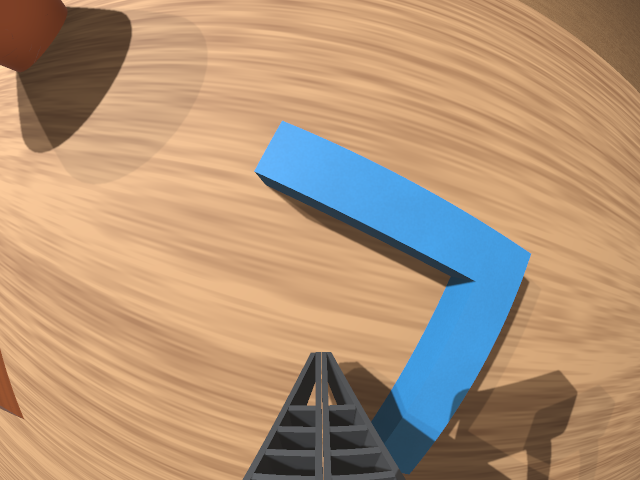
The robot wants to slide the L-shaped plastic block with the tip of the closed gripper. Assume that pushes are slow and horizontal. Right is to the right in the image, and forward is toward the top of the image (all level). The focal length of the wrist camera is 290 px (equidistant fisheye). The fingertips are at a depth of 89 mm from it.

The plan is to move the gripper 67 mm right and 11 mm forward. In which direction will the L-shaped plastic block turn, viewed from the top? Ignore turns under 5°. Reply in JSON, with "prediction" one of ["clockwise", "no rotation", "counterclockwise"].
{"prediction": "counterclockwise"}
